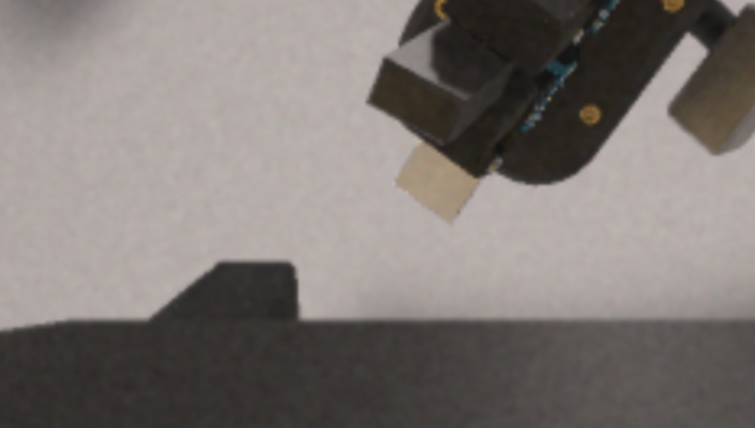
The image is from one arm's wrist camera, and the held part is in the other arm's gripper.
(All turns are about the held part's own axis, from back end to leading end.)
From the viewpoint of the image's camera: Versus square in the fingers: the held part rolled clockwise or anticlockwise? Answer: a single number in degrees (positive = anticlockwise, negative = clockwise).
+8
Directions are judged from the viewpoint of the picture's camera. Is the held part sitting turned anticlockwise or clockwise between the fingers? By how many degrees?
8° anticlockwise
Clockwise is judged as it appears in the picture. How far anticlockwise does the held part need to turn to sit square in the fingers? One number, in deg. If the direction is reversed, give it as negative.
-8
